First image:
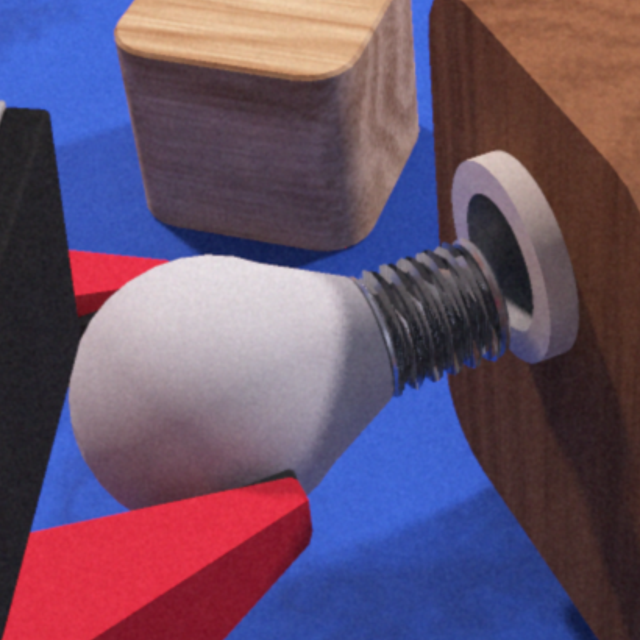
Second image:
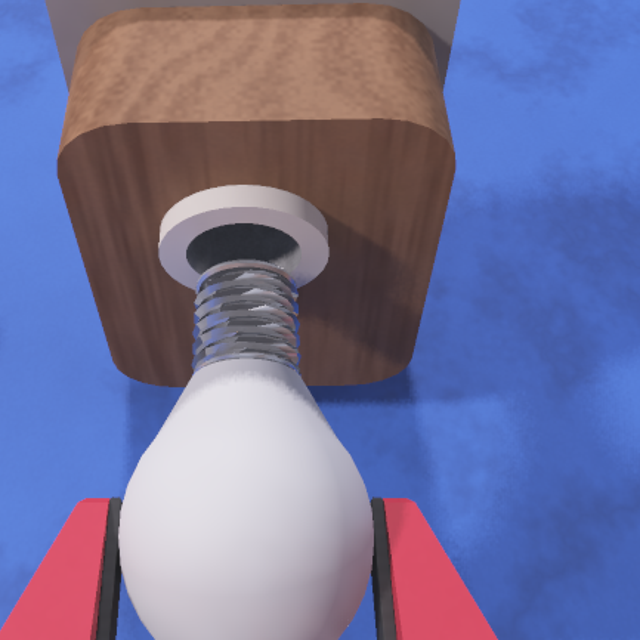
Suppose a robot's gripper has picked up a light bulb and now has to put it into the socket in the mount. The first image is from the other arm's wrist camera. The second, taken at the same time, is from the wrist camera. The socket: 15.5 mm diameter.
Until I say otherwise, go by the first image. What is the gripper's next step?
Move the light bulb 2.9 mm up in the image and 2.6 mm towards the camera. Then push it straight in.
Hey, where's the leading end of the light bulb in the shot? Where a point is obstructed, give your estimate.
(483, 296)
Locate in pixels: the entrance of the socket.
(499, 262)
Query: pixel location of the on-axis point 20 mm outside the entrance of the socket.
(326, 324)
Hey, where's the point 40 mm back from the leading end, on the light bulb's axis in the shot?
(127, 425)
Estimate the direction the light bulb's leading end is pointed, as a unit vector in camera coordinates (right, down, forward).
[0.88, -0.33, 0.33]
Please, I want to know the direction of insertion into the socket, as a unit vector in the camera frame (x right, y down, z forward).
[0.88, -0.33, 0.33]
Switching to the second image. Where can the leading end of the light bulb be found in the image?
(246, 284)
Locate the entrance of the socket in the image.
(243, 255)
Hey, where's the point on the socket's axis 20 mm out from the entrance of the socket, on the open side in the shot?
(243, 401)
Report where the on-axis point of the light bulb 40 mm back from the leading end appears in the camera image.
(246, 622)
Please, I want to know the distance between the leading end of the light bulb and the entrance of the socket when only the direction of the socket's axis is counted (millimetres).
2.1 mm
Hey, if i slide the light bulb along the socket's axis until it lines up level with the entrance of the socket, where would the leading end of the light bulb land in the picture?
(246, 270)
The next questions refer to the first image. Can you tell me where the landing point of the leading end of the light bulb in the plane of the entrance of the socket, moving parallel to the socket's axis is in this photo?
(500, 290)
